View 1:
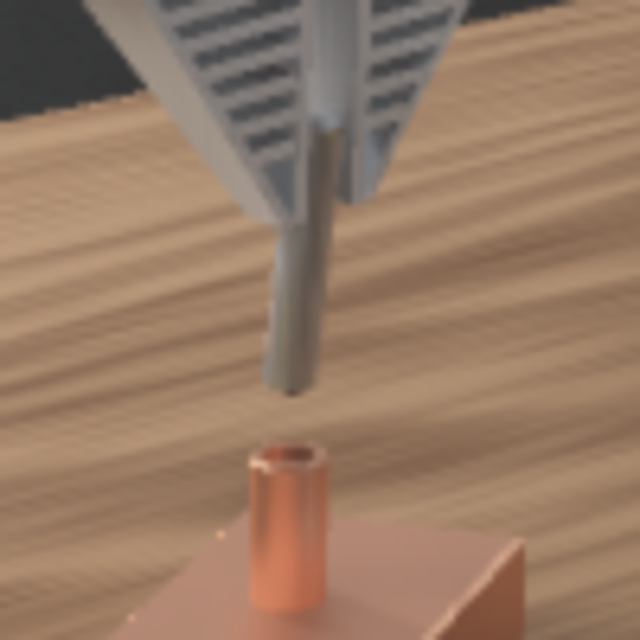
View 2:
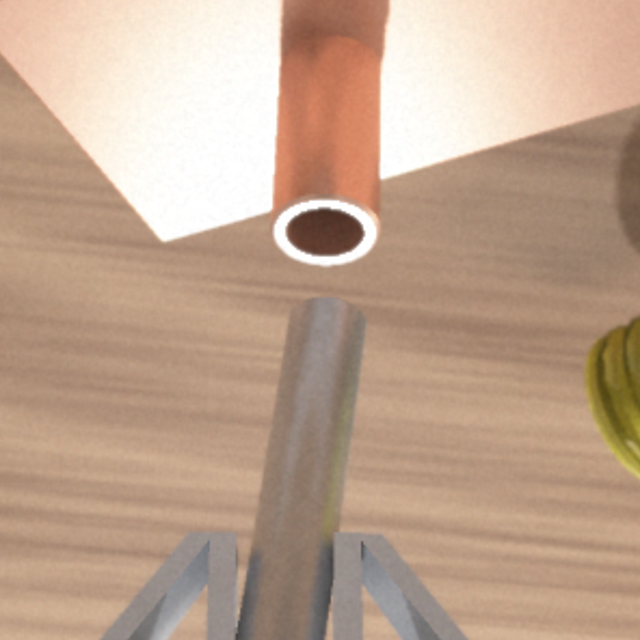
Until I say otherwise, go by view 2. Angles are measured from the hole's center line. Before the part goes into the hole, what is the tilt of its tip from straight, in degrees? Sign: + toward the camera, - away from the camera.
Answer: -2°
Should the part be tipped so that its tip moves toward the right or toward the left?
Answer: Its tip should move toward the left.
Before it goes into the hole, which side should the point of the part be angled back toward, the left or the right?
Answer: It should be angled back toward the left.
